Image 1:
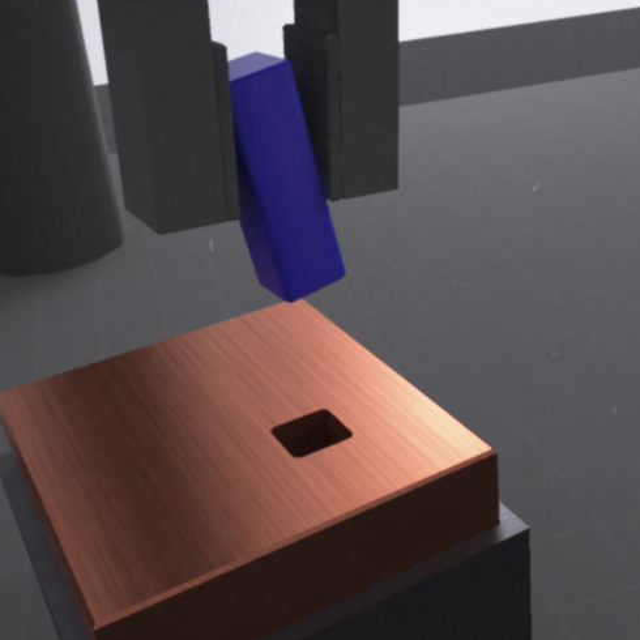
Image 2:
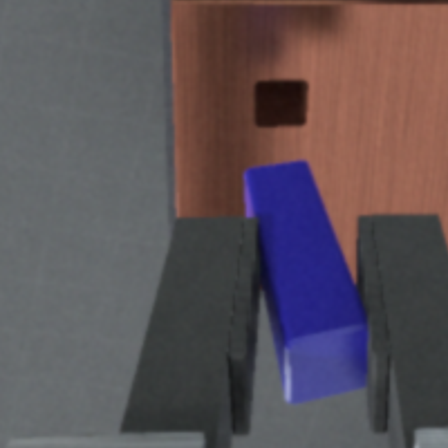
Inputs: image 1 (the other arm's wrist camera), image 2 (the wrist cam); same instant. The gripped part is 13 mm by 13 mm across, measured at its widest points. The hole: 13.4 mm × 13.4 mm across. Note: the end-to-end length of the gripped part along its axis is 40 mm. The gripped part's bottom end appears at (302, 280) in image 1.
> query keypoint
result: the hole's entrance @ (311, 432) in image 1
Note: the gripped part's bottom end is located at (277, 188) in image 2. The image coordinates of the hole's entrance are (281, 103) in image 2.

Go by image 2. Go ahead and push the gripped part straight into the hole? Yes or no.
No. Tilt the gripped part's tail end 7.4° left, pivoting on its leading end. Turn it 3.1° clockwise, as seen from its tail end. Shift the gripped part 3 mm right and 1 mm farther from the camera. Then push it straight in.
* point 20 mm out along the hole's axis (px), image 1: (297, 346)
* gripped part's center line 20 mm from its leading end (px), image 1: (273, 181)
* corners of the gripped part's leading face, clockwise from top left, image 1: (261, 284), (314, 258), (345, 276), (290, 304)
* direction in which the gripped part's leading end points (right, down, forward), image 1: [0.19, 0.82, 0.53]
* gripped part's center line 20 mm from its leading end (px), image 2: (299, 262)
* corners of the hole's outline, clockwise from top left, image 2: (254, 80), (309, 79), (306, 126), (253, 127)
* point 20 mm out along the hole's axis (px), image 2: (286, 151)
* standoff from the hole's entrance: 33 mm
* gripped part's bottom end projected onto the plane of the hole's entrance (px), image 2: (269, 102)
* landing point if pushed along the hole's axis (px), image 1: (324, 428)
